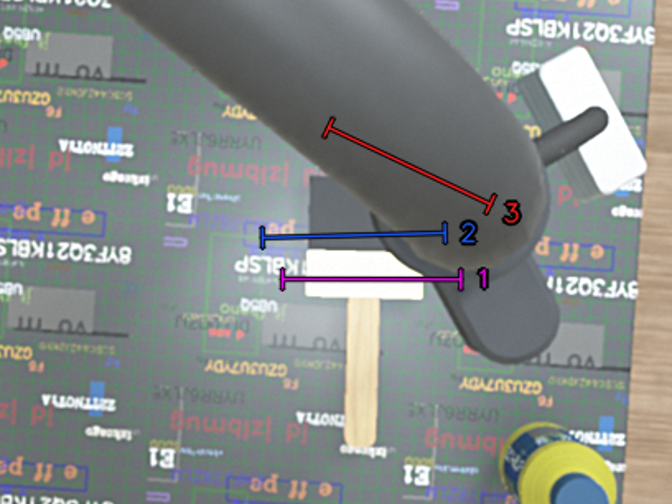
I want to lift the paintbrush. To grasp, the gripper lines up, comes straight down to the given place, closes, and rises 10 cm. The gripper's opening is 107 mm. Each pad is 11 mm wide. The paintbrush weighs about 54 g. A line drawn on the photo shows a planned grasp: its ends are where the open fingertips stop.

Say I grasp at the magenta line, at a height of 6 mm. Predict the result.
It's held firmly, and lifts cleanly.
